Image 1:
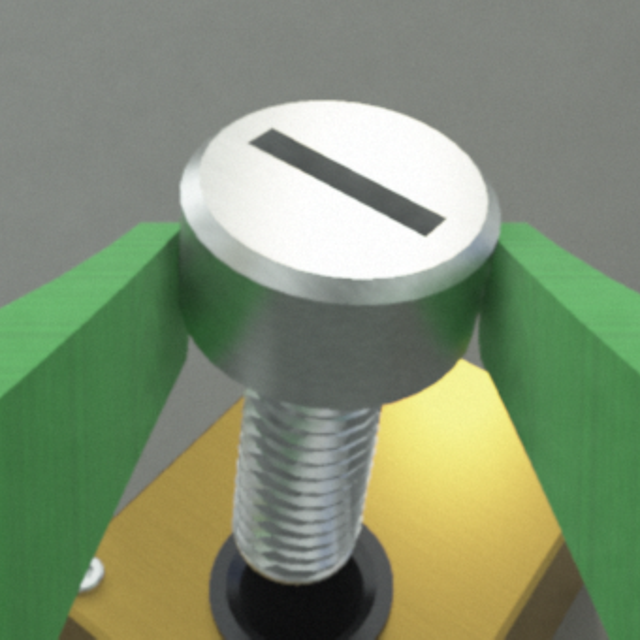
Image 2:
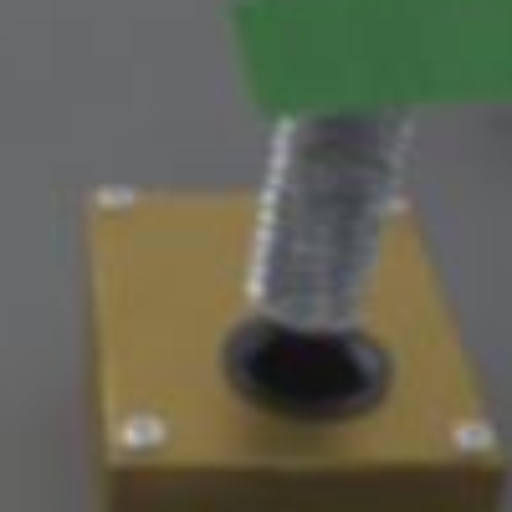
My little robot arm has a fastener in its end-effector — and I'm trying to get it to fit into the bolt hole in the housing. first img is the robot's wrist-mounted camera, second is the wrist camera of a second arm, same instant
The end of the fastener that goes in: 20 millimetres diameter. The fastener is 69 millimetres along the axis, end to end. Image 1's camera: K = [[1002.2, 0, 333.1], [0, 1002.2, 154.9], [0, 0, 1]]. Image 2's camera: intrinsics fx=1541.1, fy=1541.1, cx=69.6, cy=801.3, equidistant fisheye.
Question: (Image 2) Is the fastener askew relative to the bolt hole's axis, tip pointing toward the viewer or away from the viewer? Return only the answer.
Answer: Toward
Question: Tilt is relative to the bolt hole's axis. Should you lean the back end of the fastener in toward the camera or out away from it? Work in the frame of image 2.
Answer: toward
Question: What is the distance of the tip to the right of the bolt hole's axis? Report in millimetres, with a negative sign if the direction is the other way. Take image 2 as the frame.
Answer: -1.9
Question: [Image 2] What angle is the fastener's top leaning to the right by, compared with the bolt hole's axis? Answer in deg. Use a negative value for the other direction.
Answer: 4
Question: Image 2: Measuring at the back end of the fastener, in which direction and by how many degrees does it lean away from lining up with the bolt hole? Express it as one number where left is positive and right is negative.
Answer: -4°
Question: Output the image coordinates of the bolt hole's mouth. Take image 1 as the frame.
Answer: (301, 581)
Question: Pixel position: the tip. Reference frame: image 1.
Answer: (295, 529)
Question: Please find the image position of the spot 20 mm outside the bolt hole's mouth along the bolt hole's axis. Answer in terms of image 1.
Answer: (299, 504)
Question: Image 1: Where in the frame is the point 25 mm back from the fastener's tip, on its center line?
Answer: (309, 424)
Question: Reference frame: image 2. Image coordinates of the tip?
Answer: (304, 302)
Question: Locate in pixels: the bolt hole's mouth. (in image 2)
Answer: (308, 359)
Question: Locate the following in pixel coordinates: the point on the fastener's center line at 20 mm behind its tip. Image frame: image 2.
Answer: (328, 198)
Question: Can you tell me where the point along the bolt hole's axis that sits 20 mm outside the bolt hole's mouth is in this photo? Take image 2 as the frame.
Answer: (322, 262)
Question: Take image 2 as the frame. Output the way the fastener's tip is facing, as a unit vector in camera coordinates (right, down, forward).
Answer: [-0.10, 0.65, 0.76]
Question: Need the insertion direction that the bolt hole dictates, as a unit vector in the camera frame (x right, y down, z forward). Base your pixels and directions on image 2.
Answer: [-0.02, 0.61, 0.80]
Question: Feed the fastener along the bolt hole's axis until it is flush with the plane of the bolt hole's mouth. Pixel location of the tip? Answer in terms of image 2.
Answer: (297, 356)
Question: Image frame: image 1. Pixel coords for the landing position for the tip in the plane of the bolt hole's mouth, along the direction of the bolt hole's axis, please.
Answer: (296, 571)
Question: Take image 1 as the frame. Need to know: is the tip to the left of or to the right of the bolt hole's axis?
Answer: Left
